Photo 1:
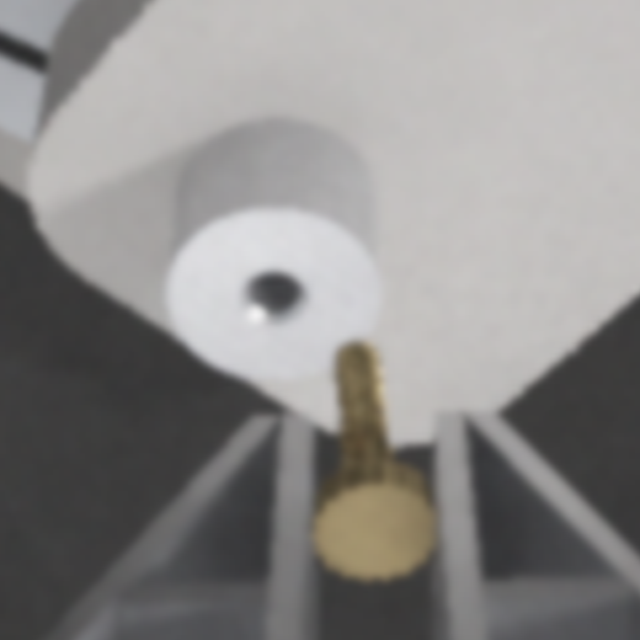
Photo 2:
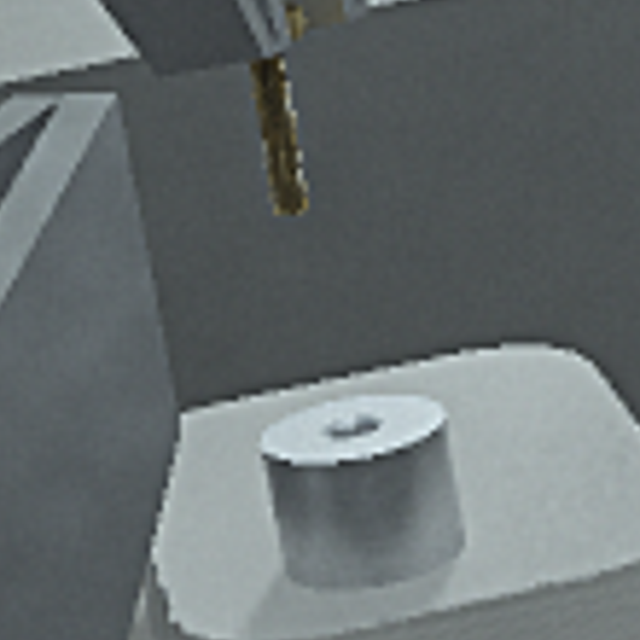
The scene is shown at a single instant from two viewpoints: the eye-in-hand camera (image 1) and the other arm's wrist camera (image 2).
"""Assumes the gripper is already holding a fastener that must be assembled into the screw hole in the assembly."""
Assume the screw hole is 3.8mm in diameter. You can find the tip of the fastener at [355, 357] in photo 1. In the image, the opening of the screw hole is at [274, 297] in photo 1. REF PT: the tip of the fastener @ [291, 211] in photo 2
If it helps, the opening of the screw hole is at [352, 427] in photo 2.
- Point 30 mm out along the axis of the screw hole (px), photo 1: [264, 607]
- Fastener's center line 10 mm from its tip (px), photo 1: [367, 459]
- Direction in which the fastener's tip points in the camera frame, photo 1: [-0.02, -0.68, 0.73]
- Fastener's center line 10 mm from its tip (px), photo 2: [270, 91]
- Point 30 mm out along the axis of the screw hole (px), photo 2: [288, 68]
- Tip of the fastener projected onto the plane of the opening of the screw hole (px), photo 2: [324, 395]
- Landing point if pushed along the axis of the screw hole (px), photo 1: [354, 205]
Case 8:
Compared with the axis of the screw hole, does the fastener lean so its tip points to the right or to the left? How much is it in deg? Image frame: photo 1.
3 degrees left
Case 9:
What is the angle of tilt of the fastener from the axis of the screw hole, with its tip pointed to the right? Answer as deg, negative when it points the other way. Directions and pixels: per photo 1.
-3
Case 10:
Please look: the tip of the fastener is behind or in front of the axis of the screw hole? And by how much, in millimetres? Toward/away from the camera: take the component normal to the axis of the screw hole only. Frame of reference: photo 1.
8 mm in front
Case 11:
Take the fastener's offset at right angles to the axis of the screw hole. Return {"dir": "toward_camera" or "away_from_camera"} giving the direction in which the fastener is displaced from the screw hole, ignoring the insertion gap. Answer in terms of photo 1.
{"dir": "toward_camera"}
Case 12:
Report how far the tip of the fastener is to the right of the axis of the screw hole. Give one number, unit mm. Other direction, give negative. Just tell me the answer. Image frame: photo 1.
5
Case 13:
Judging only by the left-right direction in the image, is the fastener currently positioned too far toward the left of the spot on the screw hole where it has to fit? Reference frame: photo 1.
No
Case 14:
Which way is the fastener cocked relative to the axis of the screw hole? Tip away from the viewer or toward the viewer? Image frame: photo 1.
Away
